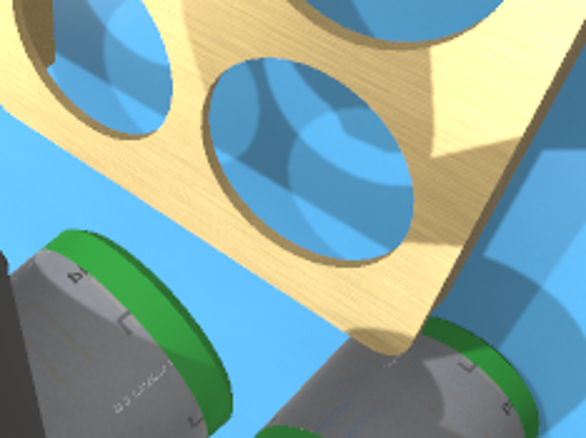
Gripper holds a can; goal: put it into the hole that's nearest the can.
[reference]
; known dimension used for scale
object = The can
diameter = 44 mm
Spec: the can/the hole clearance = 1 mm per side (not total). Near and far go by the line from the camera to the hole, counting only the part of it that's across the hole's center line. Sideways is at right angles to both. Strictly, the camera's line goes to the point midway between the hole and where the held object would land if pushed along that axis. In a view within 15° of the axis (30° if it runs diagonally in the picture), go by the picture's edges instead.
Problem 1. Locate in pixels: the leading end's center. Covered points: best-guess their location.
[149, 320]

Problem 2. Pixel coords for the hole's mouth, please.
[298, 169]

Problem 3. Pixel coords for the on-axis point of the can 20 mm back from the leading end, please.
[64, 393]

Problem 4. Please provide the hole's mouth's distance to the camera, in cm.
18.5 cm

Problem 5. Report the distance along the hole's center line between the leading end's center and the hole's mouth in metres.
0.042 m

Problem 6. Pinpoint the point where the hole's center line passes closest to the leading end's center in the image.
[151, 304]

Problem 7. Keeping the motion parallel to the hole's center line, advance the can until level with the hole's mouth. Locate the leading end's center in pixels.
[293, 186]

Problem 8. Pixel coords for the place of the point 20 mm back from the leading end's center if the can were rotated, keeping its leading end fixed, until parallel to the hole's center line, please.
[72, 392]

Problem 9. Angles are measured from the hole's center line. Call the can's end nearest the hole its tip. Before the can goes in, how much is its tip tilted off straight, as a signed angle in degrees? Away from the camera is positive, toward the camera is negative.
-11°

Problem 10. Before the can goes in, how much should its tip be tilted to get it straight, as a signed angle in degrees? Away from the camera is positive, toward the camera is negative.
+11°

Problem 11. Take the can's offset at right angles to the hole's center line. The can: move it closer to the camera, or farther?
Closer

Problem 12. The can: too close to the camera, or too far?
Too far

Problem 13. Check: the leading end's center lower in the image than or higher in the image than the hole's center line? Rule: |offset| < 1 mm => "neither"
Lower
